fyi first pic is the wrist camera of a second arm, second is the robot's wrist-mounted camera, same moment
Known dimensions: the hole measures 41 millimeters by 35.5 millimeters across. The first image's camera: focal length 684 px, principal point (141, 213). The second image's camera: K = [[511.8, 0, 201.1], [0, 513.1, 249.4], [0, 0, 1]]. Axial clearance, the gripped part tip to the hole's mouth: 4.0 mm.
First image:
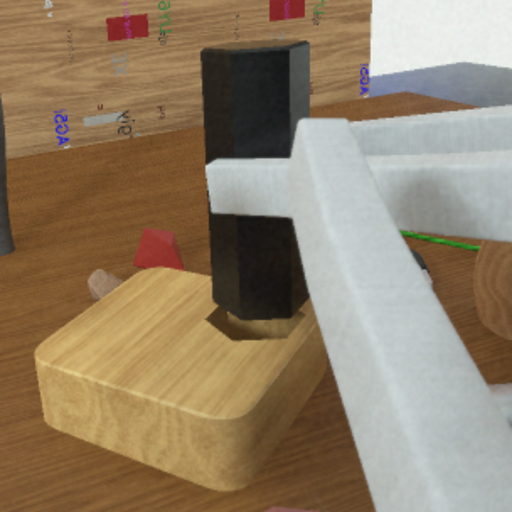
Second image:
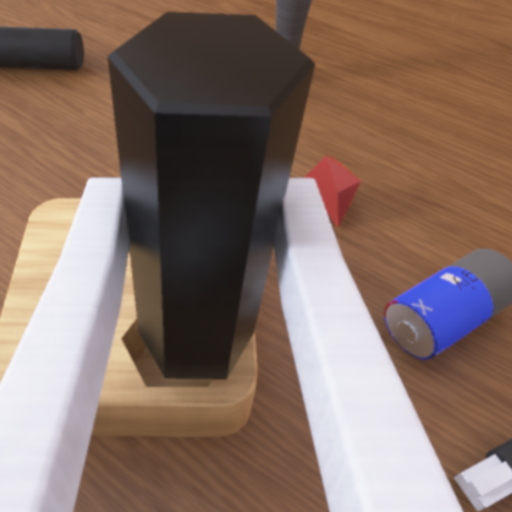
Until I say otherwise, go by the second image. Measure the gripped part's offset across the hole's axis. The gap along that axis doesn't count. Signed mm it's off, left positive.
-6.0 mm
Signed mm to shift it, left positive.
6.0 mm
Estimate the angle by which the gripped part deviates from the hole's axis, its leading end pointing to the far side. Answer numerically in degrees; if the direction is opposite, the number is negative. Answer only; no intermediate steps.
-1.0
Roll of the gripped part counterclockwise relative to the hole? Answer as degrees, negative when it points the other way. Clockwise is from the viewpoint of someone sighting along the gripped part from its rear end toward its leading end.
0.4
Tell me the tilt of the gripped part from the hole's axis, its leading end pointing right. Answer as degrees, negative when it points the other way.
-2.3
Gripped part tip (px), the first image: (261, 301)
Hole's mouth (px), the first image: (254, 317)
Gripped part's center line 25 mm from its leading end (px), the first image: (259, 245)
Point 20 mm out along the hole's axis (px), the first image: (253, 272)
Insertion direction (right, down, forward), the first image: [0.08, 0.93, 0.35]
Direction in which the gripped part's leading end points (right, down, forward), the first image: [0.08, 0.95, 0.31]
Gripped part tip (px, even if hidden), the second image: (196, 334)
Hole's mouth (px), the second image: (178, 339)
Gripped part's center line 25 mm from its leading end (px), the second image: (198, 292)
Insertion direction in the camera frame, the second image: [0.00, 0.62, 0.78]
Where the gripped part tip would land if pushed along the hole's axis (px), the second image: (196, 339)
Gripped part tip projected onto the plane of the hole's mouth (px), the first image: (261, 310)
